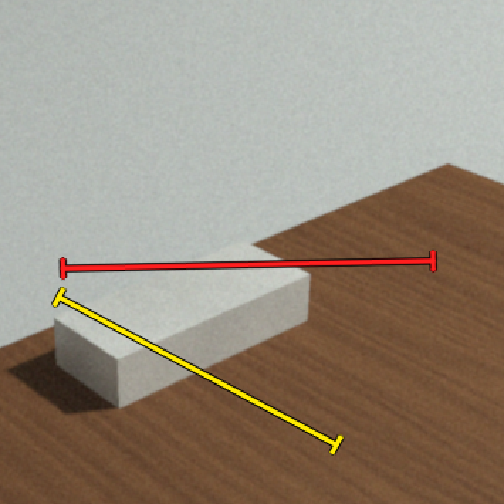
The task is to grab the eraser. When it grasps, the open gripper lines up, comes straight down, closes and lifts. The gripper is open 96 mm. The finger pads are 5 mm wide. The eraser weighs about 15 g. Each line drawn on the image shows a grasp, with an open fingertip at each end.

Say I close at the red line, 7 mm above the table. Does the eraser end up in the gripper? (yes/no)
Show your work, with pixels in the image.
Open fingertips: (63, 268) and (433, 260)
Way in: clear.
The fingers overlap it by 6 mm from their tips.
They meet a corner or a slope.
That's too steep for friction to hold.
Answer: no
